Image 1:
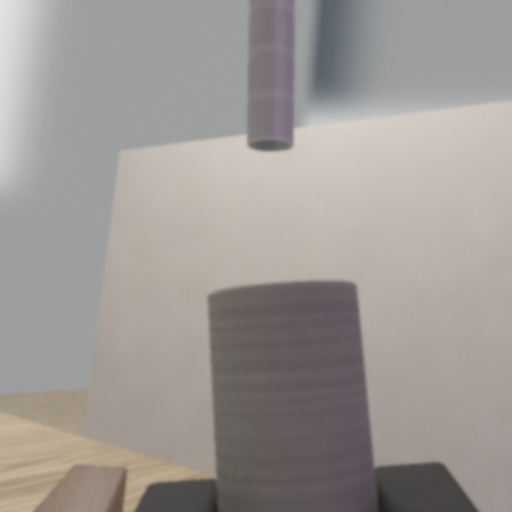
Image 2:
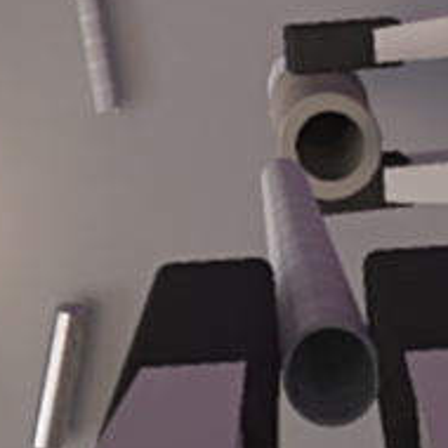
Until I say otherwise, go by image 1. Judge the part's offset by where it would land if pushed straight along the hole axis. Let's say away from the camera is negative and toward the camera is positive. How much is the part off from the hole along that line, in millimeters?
-8.4 mm
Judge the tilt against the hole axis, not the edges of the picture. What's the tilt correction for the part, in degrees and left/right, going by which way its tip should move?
4.6° right
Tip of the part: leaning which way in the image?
Left
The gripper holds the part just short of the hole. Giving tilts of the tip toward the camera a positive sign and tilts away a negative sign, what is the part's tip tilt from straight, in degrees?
-1.9°
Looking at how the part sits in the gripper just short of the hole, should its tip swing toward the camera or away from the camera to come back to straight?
Its tip should swing 1.9° toward the camera.
